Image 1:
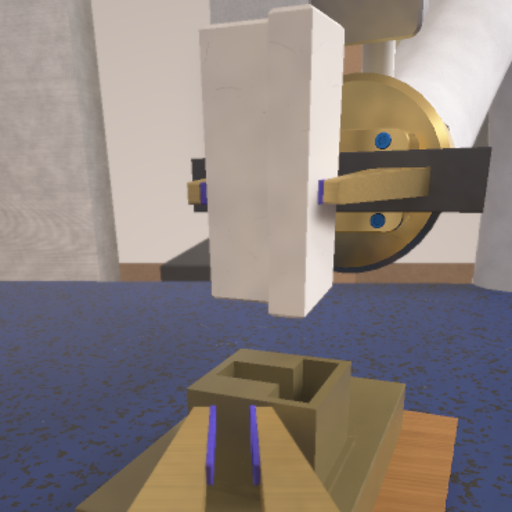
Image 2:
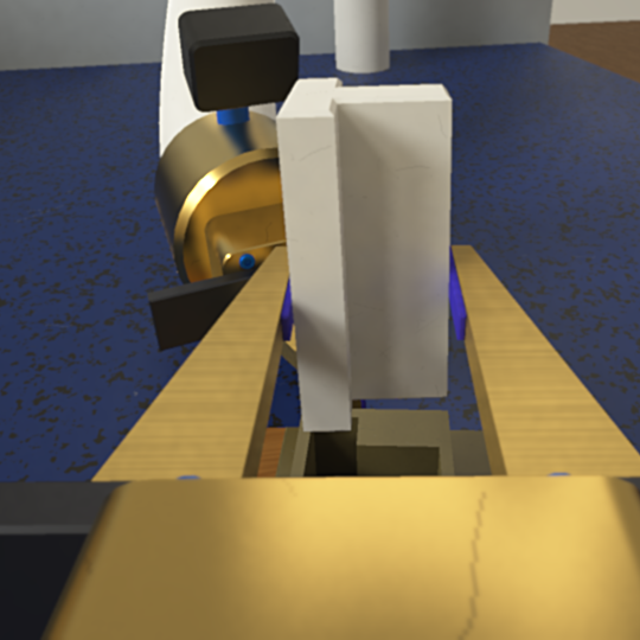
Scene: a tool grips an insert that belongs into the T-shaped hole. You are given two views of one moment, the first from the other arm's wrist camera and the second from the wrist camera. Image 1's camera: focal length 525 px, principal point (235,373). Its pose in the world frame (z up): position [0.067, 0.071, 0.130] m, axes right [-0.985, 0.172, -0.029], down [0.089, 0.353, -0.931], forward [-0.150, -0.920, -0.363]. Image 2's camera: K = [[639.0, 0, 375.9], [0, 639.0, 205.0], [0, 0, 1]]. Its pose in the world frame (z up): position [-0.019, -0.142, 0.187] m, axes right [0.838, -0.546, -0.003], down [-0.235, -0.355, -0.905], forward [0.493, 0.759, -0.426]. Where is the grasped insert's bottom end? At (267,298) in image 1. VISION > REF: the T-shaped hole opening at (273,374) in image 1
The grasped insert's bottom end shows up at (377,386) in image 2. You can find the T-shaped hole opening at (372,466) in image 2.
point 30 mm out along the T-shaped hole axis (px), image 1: (273,263)
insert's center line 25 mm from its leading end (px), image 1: (267,196)
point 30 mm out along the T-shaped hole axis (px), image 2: (371,353)
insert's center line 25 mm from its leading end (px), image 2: (373,275)
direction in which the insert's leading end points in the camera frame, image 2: [0.03, 0.93, 0.37]
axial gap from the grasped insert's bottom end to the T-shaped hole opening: 21.1 mm
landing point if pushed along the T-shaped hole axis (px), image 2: (377,463)
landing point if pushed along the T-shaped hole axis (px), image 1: (268,375)
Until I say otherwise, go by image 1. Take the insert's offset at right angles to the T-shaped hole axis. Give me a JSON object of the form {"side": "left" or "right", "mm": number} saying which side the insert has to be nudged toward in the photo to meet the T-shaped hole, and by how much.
{"side": "right", "mm": 1.3}
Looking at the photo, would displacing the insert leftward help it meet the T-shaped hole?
No
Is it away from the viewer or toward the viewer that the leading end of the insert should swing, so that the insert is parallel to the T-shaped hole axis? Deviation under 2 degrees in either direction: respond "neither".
toward
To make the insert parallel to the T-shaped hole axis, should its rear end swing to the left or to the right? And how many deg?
0 degrees
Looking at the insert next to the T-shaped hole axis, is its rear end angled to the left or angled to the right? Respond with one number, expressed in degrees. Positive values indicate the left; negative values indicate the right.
0
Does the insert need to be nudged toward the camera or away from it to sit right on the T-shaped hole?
Away from it
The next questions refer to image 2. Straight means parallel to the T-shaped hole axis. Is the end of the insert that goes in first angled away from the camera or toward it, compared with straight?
toward
